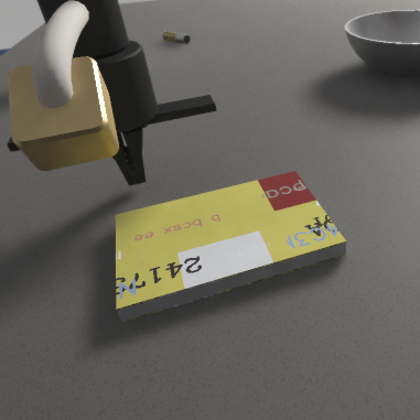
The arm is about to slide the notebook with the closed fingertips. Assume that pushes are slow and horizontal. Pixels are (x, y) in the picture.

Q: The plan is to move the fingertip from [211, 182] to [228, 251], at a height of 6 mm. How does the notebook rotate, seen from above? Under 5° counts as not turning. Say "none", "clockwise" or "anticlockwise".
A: none
